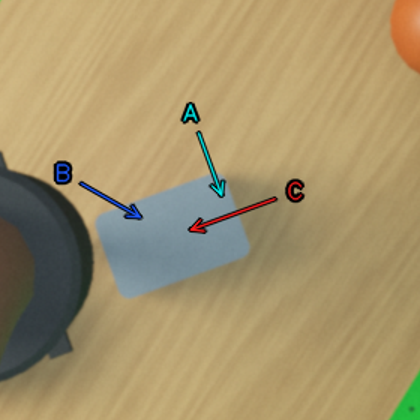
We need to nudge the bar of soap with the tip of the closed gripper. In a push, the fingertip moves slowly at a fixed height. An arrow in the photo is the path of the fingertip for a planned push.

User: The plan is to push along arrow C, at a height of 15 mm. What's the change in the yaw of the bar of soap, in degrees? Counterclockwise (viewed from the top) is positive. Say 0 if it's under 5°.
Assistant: 0
